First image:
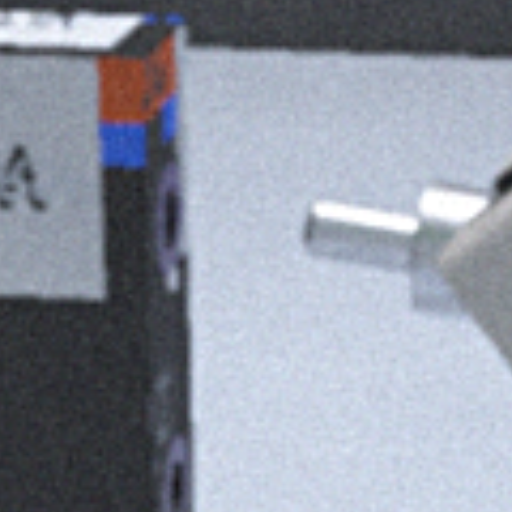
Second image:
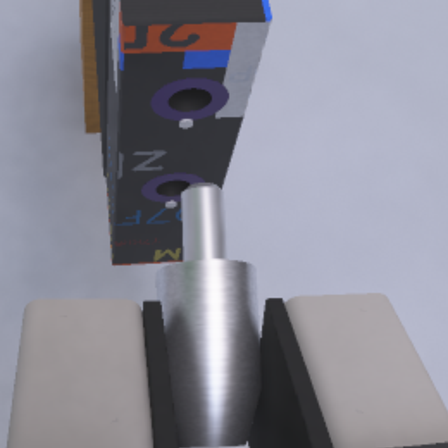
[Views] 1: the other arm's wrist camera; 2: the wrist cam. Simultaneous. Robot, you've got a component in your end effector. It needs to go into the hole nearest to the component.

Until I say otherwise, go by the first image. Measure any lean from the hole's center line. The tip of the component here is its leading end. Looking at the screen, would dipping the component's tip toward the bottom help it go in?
Yes
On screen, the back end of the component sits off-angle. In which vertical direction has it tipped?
Down
